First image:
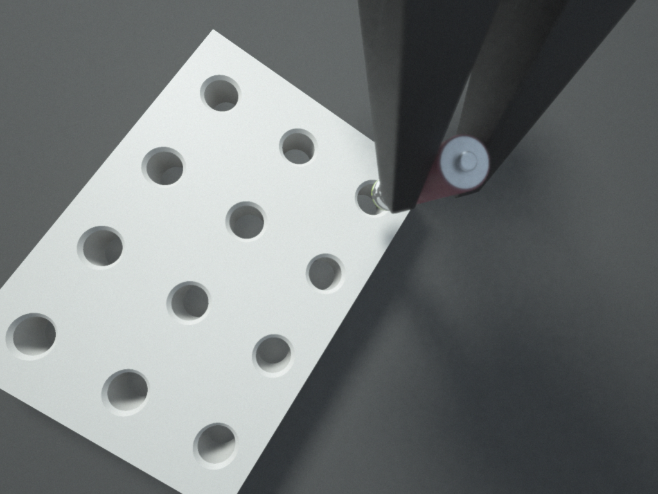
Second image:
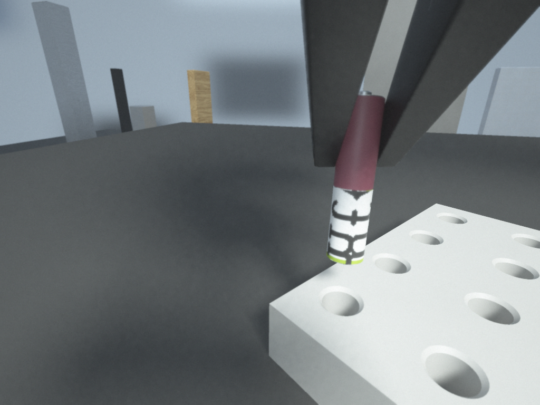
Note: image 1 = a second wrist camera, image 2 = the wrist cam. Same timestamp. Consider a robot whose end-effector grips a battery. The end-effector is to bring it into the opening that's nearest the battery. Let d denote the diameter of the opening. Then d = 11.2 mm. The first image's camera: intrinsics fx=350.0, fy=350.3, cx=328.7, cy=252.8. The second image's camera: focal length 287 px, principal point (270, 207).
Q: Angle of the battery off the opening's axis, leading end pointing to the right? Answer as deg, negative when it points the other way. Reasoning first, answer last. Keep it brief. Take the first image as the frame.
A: Leading end at (387, 194)
30 mm back along its center line: (430, 176)
If it were straight, that would be at (430, 158)
The difference has a component of 0.3 px to the right
At about 4.23 px/mm, that's 0.3 / 4.23 = 0.1 mm
Its rear end leans asin(0.1 / 30) = 0° that way
=> 0
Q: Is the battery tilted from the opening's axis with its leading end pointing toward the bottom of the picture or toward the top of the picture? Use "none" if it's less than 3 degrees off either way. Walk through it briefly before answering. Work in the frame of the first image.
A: Leading end at (387, 194)
30 mm back along its center line: (430, 176)
If it were straight, that would be at (430, 158)
The difference has a component of 17.7 px toward the bottom of the picture
At about 4.35 px/mm, that's 17.7 / 4.35 = 4.1 mm
Its rear end leans asin(4.1 / 30) = 8° that way, so its leading end points toward the top of the picture
=> up
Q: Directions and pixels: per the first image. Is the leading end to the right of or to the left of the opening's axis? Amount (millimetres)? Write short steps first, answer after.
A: Leading end at (387, 194), opening at (373, 198)
Gap along the axis ≈ 13.6 mm
Pushed straight in, it lands at (374, 204)
Its miss has a component of 1.2 px to the right
Scale that way ≈ 2.8 px/mm
Offset = 1.2 / 2.8 = 0.4 mm
=> right, 0.4 mm
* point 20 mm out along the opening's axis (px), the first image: (393, 181)
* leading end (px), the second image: (344, 257)
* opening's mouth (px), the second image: (340, 300)
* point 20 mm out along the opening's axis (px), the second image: (348, 242)
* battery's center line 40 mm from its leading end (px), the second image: (361, 113)
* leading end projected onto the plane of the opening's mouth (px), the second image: (339, 295)
